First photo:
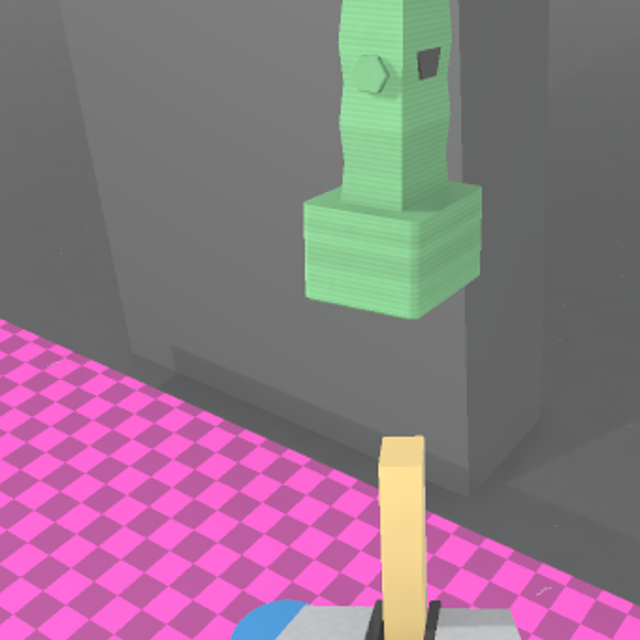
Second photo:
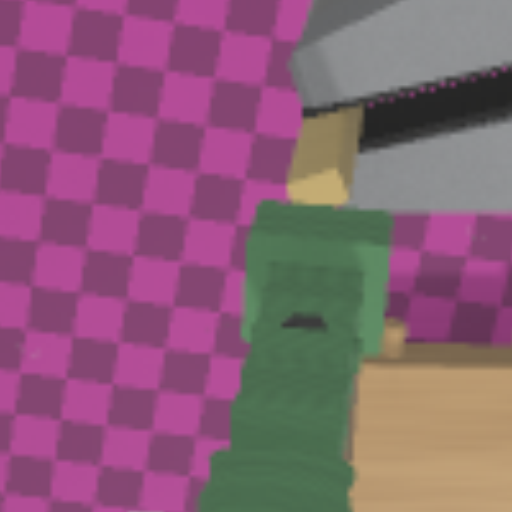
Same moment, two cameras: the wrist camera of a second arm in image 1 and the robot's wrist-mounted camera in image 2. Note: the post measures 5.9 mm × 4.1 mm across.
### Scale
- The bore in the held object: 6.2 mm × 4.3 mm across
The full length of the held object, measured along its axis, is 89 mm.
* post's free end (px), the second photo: [317, 193]
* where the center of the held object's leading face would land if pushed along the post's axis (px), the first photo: [400, 461]
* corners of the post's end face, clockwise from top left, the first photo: [382, 436], [424, 436], [421, 466], [378, 466]

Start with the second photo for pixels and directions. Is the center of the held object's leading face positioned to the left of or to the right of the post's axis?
right
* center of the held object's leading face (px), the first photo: [395, 287]
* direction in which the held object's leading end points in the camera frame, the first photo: [-0.04, 0.96, 0.29]
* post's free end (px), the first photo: [401, 451]

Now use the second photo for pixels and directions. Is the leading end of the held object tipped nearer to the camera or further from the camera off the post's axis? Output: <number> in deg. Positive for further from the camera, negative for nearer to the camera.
2

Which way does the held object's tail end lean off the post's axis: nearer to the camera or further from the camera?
nearer
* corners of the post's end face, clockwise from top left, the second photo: [284, 185], [336, 167], [350, 201], [299, 218]
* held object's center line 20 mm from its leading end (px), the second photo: [304, 351]
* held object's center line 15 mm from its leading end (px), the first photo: [396, 123]
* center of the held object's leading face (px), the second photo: [321, 258]
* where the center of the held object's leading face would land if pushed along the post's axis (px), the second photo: [334, 187]
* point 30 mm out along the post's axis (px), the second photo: [291, 323]
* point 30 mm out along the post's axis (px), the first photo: [394, 147]

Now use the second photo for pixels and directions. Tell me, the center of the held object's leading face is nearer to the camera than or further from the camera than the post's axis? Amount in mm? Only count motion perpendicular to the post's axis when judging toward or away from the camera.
1.0 mm nearer

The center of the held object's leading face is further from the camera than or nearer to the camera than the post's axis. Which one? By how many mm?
1.0 mm nearer
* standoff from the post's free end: 17.5 mm
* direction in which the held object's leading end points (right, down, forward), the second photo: [0.04, -0.37, 0.93]

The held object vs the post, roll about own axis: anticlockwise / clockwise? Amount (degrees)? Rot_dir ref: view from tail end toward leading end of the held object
26° clockwise

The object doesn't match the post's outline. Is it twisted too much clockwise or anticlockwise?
clockwise
